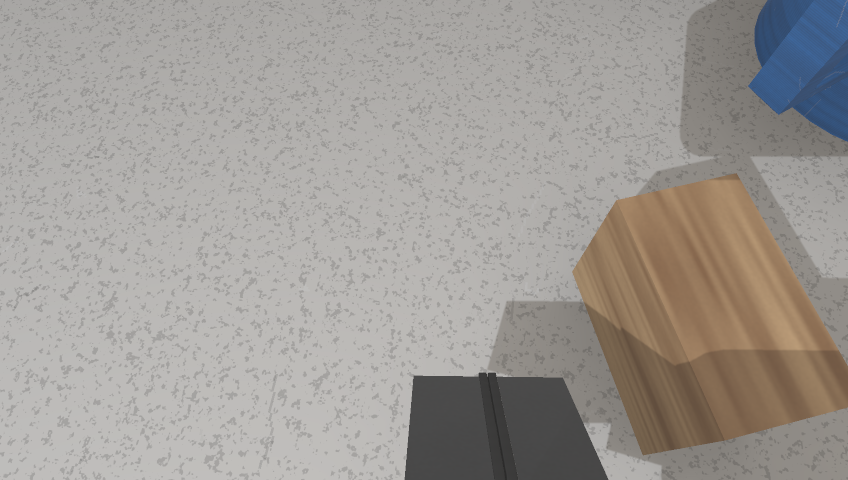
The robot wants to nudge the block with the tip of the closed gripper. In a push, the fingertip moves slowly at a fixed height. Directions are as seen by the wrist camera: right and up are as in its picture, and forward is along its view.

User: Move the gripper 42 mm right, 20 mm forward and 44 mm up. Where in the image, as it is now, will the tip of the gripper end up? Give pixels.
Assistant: (654, 193)

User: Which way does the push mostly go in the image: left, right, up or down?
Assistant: up

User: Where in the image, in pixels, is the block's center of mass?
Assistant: (687, 322)

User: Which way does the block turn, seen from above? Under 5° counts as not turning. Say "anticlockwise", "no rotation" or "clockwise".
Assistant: clockwise

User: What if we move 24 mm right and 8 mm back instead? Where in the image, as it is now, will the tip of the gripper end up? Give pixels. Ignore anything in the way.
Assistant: (622, 418)

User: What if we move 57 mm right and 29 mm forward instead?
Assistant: (698, 369)
